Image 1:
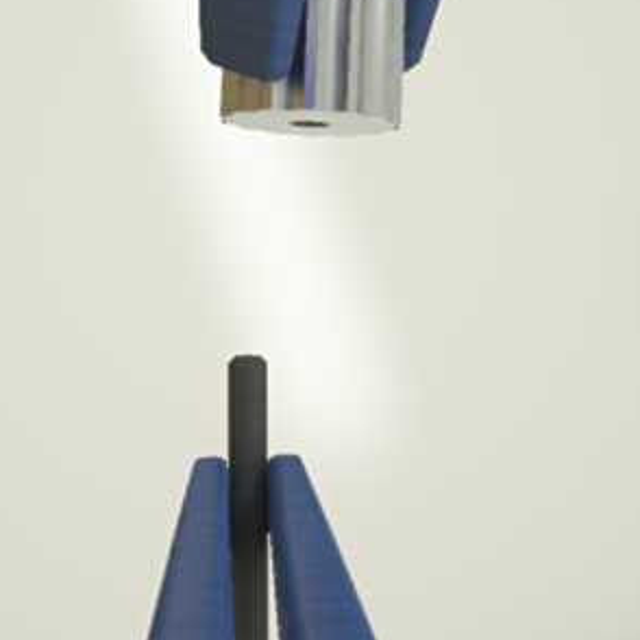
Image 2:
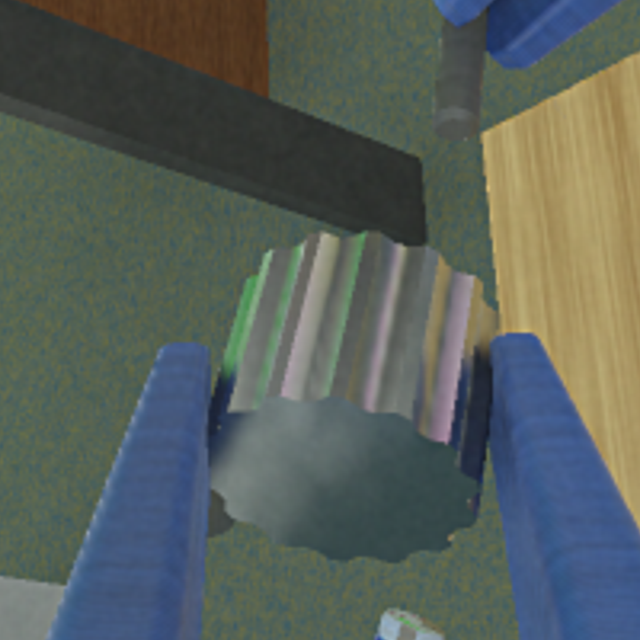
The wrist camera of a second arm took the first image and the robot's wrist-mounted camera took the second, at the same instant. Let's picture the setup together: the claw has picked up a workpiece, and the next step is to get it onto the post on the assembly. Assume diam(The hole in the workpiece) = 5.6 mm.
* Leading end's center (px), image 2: (372,319)
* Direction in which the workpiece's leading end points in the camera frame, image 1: [-0.04, 1.00, -0.09]
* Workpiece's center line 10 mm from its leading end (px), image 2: (353,410)
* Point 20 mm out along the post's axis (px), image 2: (440,275)
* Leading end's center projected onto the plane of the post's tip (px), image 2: (403,86)
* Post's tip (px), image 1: (247,355)
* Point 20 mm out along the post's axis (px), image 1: (247,204)
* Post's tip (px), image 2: (454,130)
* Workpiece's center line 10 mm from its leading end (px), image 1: (312,50)
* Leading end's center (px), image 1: (309,124)
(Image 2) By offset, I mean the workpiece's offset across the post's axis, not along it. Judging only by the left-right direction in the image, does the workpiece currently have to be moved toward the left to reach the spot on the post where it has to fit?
No
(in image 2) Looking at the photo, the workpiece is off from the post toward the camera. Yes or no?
Yes
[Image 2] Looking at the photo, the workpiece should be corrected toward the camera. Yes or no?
No
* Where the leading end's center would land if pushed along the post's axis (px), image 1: (311,354)
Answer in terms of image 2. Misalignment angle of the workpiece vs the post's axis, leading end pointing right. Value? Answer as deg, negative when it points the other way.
3.6
